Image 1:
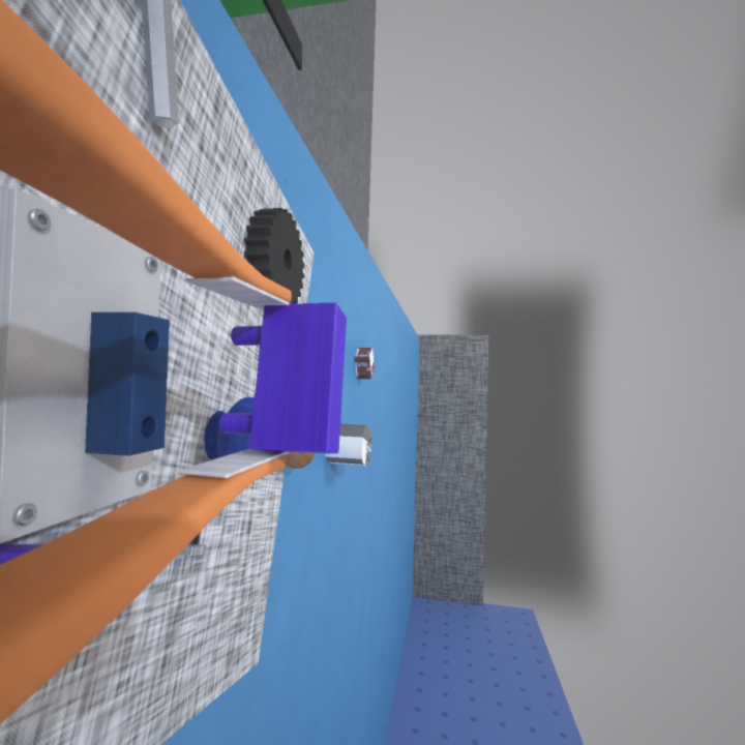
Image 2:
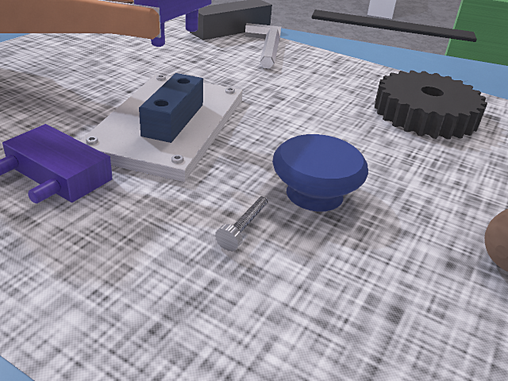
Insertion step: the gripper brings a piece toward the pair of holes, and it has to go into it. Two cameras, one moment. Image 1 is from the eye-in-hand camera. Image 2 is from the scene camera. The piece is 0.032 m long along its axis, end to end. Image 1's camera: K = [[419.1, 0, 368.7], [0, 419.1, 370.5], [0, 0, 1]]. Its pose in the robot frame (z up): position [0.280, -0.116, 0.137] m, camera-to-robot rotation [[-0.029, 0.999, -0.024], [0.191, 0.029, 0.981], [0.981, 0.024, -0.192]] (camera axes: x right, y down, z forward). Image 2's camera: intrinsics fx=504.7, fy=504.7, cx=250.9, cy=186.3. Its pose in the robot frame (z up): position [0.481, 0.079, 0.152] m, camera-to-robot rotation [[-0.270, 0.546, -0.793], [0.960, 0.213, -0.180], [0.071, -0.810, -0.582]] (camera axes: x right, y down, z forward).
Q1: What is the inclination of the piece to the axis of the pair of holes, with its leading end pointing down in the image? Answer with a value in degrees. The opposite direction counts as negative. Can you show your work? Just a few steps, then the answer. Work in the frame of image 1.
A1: Leading end at [229, 378]
30 mm back along its center line: [329, 378]
If it were straight, that would be at [329, 381]
The difference has a component of 2.8 px up in the image
At about 3.65 px/mm, that's 2.8 / 3.65 = 0.8 mm
Its rear end leans asin(0.8 / 30) = 2° that way, so its leading end points down in the image
So: 2

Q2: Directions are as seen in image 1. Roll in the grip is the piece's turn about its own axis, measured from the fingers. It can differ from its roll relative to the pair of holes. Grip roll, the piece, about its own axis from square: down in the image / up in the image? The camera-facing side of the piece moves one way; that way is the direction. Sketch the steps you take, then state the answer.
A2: Across its leading end, its midline runs from [222, 432] to [235, 327]
Square in the fingers, that would run from [228, 432] to [229, 324]
So it's rolled about 12° up in the image
So: up

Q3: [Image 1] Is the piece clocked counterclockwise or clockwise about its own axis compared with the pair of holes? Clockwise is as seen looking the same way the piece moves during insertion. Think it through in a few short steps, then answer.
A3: Across its leading end, its midline runs from [222, 432] to [235, 327]
Matched to the pair of holes, that would run from [228, 432] to [229, 324]
So it's rolled about 12° clockwise
So: clockwise

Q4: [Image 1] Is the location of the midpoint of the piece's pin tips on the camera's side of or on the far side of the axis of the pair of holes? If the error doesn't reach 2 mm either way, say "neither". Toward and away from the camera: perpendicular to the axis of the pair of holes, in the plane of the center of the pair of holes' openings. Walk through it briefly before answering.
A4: Image 1: leading end at [229, 378], pair of holes at [151, 383]
Image 2: leading end at [175, 37], pair of holes at [173, 91]
Let g be the gap along the axis, d the offset away from image 1's camera, and s the offset downward in image 1
s ≈ -2.2 mm
In image 1 it looks 19.7 mm out along the axis: 0.78 g + 0.62 d + 0.01 s = 19.7
In image 2 it looks 1.6 mm across the axis (right is positive): 0.91 d - 0.41 s = 1.6
Solving: g = 24.7 mm, d = 0.8 mm
So: neither
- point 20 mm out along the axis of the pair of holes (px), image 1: [212, 385]
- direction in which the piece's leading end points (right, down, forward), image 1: [-0.98, 0.00, 0.19]
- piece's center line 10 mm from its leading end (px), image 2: [175, 13]
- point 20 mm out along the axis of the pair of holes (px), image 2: [172, 49]
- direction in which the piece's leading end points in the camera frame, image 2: [-0.08, 0.82, 0.56]
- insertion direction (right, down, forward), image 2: [-0.07, 0.81, 0.58]
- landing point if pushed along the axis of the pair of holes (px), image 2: [176, 89]
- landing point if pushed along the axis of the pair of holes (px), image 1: [153, 376]

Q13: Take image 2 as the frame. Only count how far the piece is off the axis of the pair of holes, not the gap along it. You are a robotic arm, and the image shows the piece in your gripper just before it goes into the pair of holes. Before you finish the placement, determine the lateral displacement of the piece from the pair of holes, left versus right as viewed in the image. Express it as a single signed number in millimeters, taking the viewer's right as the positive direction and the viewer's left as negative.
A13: +1.5 mm
